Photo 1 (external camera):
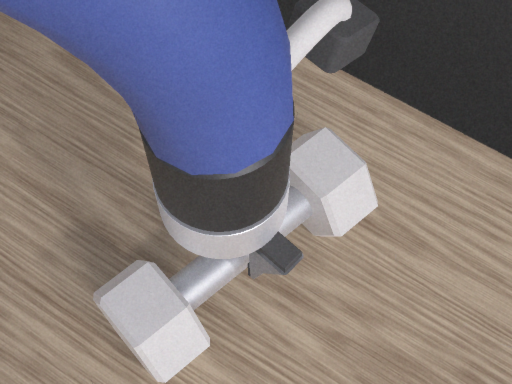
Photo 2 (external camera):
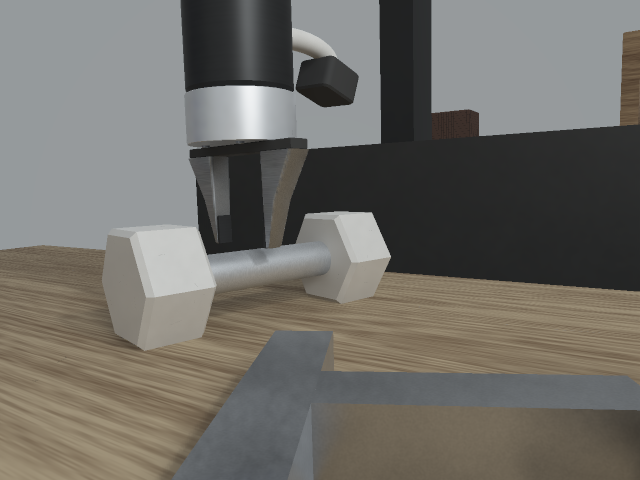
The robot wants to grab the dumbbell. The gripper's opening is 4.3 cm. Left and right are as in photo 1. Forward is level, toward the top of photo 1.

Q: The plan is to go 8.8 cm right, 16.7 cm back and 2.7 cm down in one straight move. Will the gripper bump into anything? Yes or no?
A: Yes
